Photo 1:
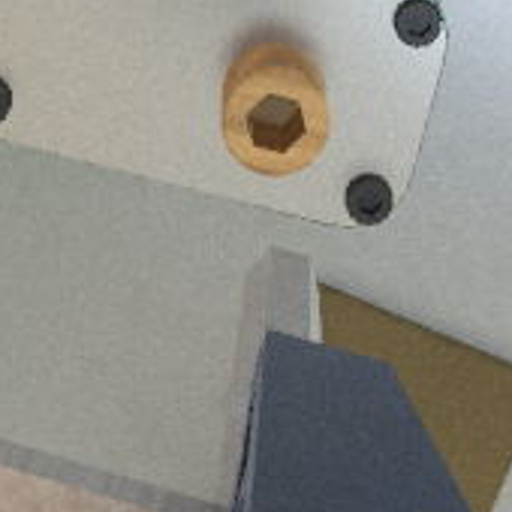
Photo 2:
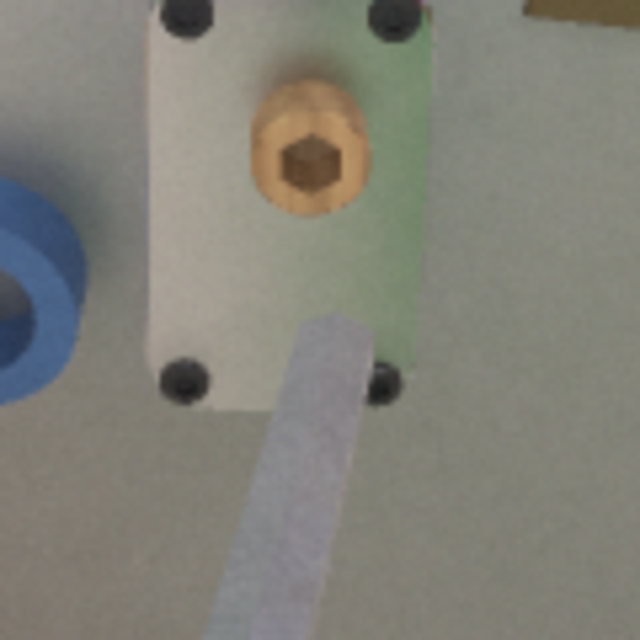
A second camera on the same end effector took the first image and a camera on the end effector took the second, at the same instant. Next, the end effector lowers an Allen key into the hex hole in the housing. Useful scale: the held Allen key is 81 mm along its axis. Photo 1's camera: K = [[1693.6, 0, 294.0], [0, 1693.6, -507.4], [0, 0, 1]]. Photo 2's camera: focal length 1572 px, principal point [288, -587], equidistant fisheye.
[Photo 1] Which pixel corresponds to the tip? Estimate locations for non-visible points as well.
[282, 284]

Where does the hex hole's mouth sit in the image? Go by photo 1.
[275, 123]

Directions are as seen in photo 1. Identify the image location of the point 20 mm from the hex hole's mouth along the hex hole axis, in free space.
[279, 184]

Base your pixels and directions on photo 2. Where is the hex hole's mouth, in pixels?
[310, 164]

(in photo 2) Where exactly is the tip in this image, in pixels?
[337, 341]

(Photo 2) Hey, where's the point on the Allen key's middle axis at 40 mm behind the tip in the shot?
[263, 620]

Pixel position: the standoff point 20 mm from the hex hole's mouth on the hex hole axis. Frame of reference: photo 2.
[316, 236]

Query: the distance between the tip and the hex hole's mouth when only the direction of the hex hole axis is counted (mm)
43.6 mm

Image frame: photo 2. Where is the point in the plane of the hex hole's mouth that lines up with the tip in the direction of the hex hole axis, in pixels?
[320, 165]

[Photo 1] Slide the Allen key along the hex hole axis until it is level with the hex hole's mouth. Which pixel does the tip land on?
[272, 131]

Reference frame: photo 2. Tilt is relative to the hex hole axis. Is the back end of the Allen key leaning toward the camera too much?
No

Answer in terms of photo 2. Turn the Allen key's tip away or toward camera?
away

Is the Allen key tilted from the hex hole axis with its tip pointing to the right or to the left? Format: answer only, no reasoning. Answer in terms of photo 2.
right

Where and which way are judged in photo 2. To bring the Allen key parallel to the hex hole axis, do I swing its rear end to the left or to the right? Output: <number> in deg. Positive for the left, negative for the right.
-11.0

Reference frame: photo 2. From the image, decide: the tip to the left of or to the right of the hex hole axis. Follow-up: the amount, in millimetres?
right, 1.1 mm

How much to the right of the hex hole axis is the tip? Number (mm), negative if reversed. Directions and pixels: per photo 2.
1.1

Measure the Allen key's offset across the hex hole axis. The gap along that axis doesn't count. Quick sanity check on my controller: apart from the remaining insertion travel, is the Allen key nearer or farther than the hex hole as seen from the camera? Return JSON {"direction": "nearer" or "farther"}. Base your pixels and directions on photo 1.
{"direction": "farther"}
